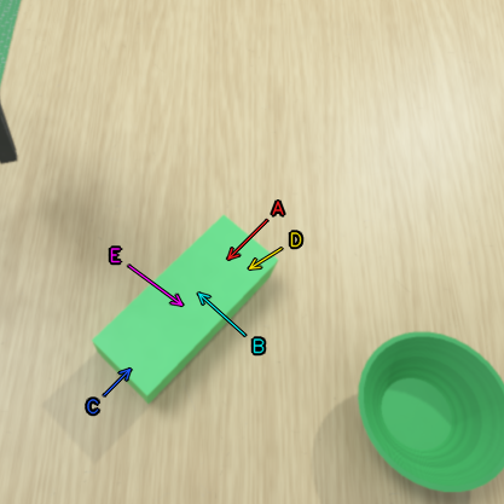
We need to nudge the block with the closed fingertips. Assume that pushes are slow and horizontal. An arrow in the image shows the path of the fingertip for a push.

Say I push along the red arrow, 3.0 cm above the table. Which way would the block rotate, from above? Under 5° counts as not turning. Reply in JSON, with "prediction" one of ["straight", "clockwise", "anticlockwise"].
{"prediction": "straight"}
